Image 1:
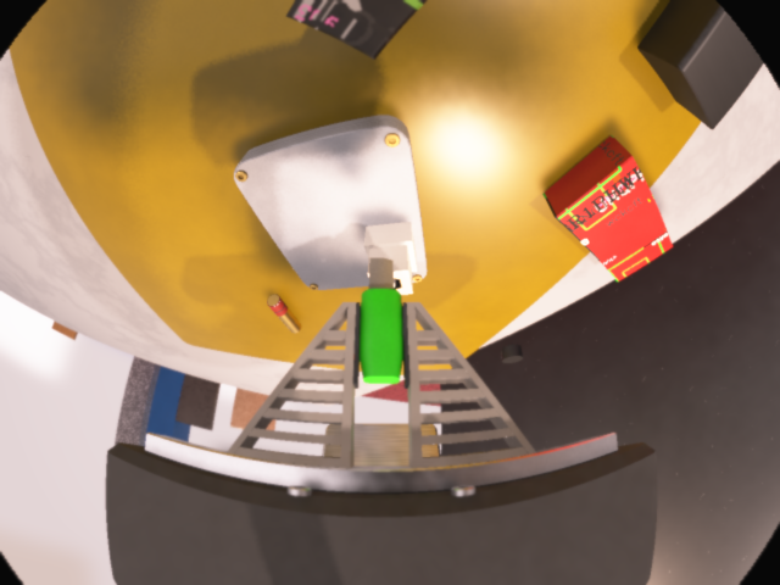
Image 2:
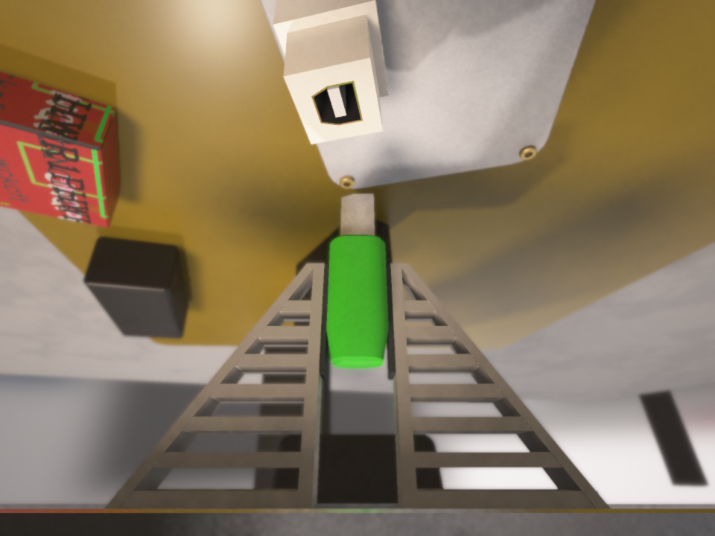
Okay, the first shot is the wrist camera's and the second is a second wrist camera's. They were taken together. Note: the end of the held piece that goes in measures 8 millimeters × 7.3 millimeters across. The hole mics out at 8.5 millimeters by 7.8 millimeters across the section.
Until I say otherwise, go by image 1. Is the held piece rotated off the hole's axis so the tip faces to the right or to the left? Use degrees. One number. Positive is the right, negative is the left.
-2

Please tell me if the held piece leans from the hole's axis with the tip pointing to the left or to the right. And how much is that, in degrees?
2 degrees left

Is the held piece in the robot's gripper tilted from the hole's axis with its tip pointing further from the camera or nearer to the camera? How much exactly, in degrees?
1 degree nearer

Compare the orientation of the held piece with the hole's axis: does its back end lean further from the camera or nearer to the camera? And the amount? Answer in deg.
1 degree further

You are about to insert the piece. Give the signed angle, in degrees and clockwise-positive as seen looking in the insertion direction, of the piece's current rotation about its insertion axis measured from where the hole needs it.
+11°

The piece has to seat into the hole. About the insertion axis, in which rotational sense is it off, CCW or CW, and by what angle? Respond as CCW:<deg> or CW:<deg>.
CW:11

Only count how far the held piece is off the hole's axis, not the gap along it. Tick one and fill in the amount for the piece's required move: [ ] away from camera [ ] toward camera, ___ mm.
Away from camera, 21.5 mm
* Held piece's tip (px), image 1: [381, 265]
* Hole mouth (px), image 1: [391, 284]
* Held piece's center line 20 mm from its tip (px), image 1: [381, 320]
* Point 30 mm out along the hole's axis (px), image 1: [389, 355]
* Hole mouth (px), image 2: [337, 106]
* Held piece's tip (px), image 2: [357, 204]
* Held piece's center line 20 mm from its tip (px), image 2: [357, 279]
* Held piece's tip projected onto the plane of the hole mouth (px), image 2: [356, 179]
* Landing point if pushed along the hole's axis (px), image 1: [382, 248]
